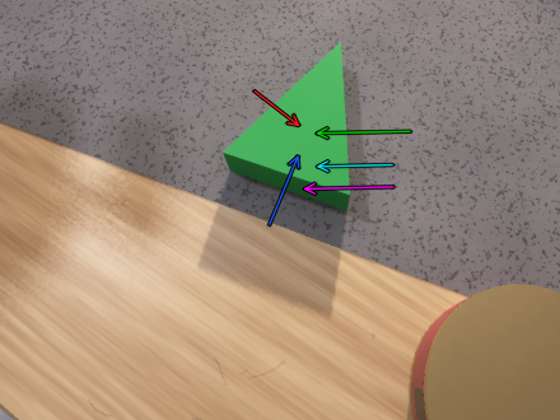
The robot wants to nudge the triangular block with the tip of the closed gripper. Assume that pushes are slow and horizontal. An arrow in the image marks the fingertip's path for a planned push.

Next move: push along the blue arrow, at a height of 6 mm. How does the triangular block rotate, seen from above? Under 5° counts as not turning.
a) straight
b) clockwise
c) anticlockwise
a
